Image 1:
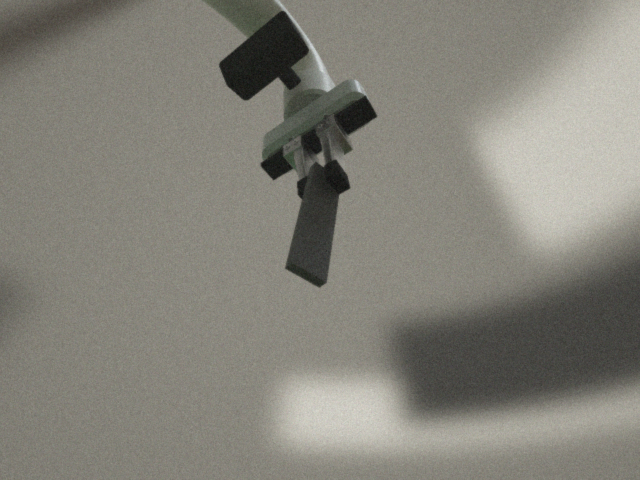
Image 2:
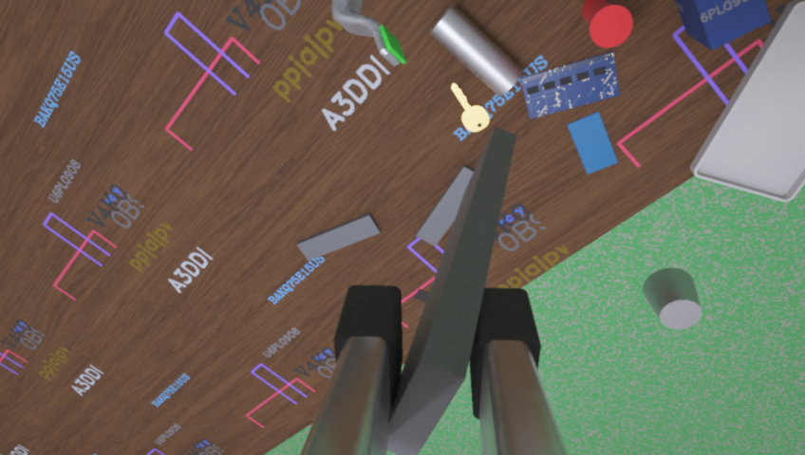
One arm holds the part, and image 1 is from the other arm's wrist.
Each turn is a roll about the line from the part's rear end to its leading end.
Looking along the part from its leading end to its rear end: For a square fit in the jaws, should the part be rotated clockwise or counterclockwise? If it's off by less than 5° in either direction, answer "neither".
Clockwise
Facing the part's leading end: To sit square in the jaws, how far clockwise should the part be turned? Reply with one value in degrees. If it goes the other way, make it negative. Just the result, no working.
20
